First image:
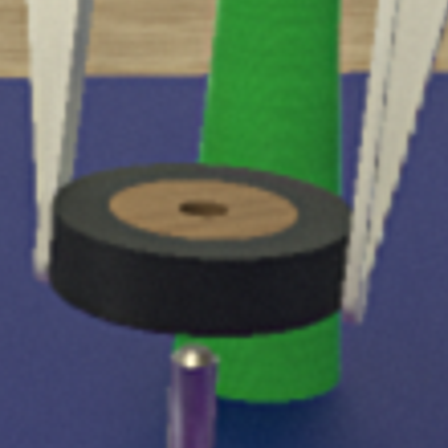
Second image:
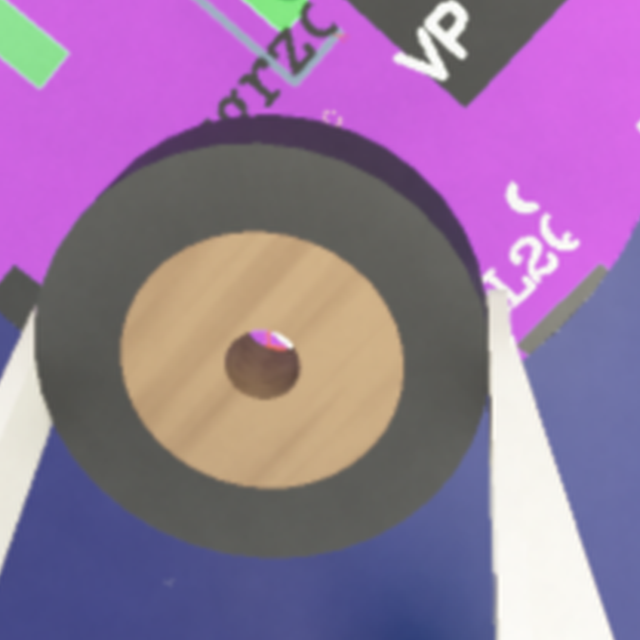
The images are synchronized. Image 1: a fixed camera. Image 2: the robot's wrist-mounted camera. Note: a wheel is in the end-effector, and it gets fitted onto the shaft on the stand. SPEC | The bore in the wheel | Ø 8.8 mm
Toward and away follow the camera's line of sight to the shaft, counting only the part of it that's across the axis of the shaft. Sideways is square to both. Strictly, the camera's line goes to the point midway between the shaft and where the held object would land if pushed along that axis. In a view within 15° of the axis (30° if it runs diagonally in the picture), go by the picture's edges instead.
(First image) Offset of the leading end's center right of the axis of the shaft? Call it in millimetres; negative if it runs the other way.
0.0
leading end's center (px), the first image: (199,287)
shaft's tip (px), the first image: (195,348)
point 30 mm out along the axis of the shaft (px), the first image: (204,185)
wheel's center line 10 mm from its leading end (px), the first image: (202,233)
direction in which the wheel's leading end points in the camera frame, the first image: [-0.05, 0.94, 0.33]
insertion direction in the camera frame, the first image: [-0.05, 0.94, 0.33]
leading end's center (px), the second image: (279,317)
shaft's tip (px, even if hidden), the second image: (290,284)
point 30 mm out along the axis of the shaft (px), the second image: (257,381)
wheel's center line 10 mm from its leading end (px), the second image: (268,349)
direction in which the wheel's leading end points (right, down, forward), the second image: [0.00, -0.38, 0.93]
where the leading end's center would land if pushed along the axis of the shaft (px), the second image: (290,284)
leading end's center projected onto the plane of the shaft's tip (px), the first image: (195,348)
